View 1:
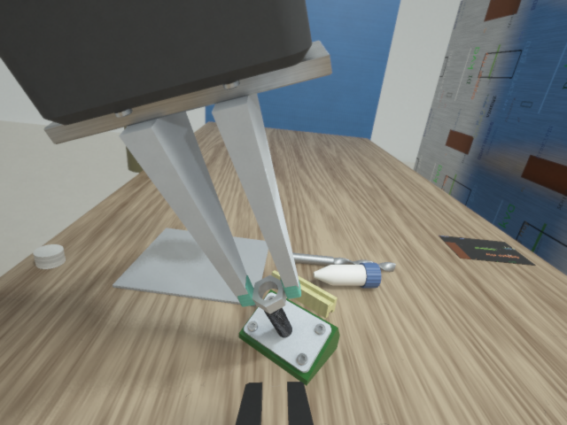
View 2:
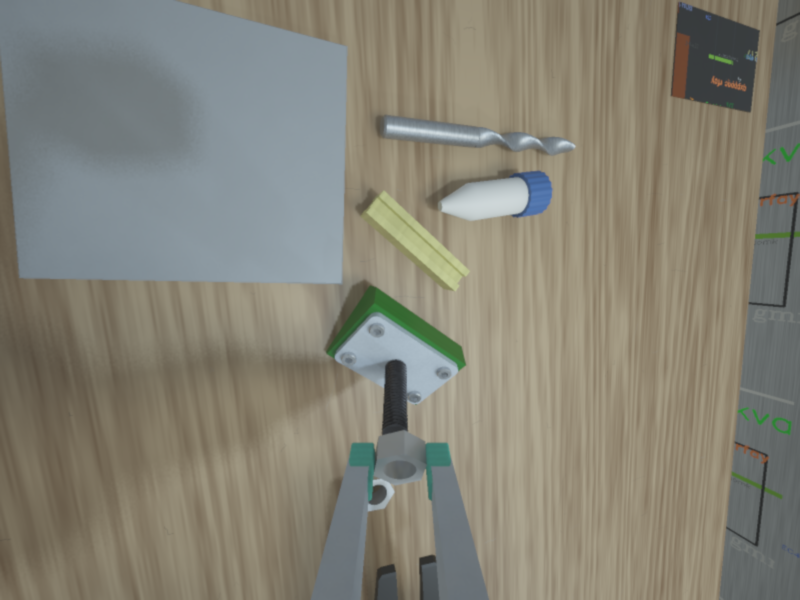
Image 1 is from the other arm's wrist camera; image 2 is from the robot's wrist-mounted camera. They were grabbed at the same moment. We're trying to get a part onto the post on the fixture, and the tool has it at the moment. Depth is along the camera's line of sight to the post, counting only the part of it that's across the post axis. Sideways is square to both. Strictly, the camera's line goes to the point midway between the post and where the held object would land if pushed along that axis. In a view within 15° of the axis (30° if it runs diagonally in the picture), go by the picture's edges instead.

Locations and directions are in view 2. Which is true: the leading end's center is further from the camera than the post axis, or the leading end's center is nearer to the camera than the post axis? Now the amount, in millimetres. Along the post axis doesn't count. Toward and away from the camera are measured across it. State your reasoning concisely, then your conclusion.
View 2: leading end at (399, 446), post at (394, 434)
View 1: leading end at (272, 297), post at (271, 306)
Let g be the gap along the axis, d the offset away from view 2's camera, and s the offset to the right in view 2
s ≈ 1.8 mm
In view 2 it looks 3.8 mm out along the axis: 0.82 g + 0.58 d = 3.8
In view 1 it looks 3.8 mm out along the axis: 0.48 g - 0.8 d - 0.37 s = 3.8
Solving: g = 6.0 mm, d = -2.0 mm
=> Nearer, 2.0 mm
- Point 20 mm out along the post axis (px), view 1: (262, 289)
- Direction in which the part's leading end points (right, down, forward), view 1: [0.22, 0.64, 0.74]
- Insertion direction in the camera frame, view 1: [0.22, 0.64, 0.74]
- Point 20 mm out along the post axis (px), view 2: (394, 490)
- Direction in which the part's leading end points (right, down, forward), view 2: [0.00, -0.53, 0.85]
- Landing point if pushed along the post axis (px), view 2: (399, 430)
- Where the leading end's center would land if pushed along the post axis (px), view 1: (274, 302)
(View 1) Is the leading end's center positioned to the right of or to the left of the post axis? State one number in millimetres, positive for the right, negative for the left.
2.4
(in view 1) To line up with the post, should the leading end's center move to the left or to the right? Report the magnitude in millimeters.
Left, 2.4 mm
